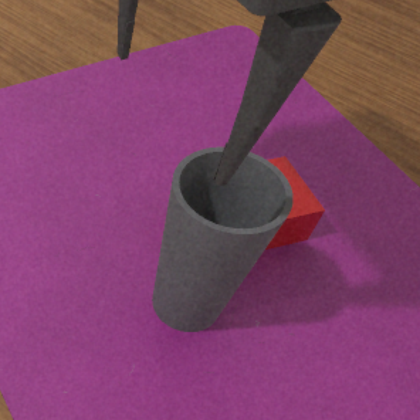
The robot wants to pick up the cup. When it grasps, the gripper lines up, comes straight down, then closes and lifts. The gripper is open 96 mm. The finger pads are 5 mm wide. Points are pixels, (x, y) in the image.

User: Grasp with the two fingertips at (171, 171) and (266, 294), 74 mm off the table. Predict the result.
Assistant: It's held firmly, and lifts cleanly.
